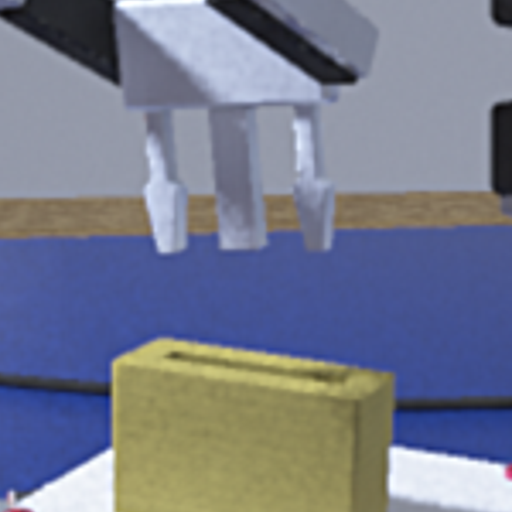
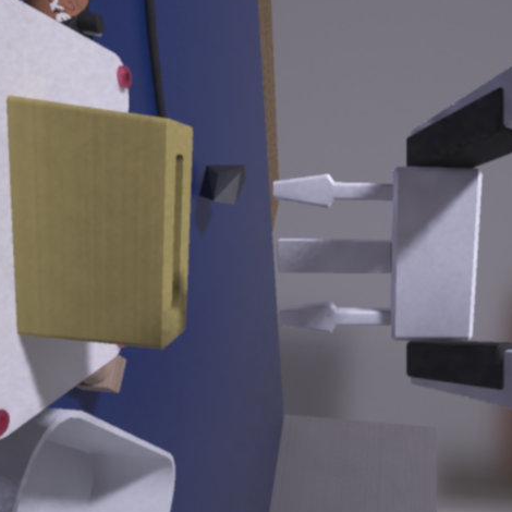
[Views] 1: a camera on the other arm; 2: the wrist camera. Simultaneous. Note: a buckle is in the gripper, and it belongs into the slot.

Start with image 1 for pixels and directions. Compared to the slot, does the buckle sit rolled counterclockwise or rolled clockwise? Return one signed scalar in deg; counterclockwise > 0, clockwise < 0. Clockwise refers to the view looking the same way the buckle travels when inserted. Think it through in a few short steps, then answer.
Across its leading end, its midline runs from (163, 249) to (328, 248)
Matched to the slot, that would run from (164, 249) to (327, 249)
So it's rolled about 2° counterclockwise
Answer: 2

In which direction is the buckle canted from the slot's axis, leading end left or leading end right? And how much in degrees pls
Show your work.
Leading end at (244, 249)
30 mm back along its center line: (230, 90)
If it were straight, that would be at (249, 90)
The difference has a component of 19.1 px left
At about 5.5 px/mm, that's 19.1 / 5.5 = 3.5 mm
Its back end leans asin(3.5 / 30) = 7° that way, so its leading end points right
Answer: 7° right

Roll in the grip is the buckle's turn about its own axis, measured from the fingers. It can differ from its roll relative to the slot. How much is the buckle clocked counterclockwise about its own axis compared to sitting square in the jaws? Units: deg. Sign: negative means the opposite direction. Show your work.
Across its leading end, its midline runs from (163, 249) to (328, 248)
Square in the fingers, that would run from (178, 244) to (315, 254)
So it's rolled about 17° counterclockwise
Answer: 17

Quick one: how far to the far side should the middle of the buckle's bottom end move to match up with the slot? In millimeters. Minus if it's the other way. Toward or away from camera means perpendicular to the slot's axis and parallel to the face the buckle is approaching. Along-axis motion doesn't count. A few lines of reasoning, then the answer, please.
Image 1: leading end at (244, 249), slot at (255, 367)
Image 2: leading end at (278, 255), slot at (177, 236)
Let g be the gap along the axis, d the offset away from image 1's camera, and s the offset to the right in image 1
s ≈ -2.7 mm
In image 1 it looks 22.2 mm out along the axis: 0.96 g + 0.29 d = 22.2
In image 2 it looks 1.5 mm across the axis (down is positive): -0.54 d + 0.84 s = 1.5
Solving: g = 25.2 mm, d = -7.0 mm
Answer: 7.0

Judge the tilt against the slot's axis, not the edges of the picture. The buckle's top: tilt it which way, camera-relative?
Toward the camera.

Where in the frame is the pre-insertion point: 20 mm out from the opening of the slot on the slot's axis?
(258, 269)

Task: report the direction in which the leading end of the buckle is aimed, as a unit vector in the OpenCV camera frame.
[0.06, 0.98, 0.19]

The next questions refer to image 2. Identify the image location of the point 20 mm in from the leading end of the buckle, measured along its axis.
(362, 256)

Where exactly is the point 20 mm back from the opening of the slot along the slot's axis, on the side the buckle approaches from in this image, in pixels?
(260, 246)

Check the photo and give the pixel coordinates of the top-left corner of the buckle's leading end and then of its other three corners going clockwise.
(273, 181), (276, 181), (282, 321), (279, 326)

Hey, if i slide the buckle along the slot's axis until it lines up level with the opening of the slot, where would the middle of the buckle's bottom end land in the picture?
(167, 241)

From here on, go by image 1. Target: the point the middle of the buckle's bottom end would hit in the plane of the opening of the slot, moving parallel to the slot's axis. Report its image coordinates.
(240, 377)
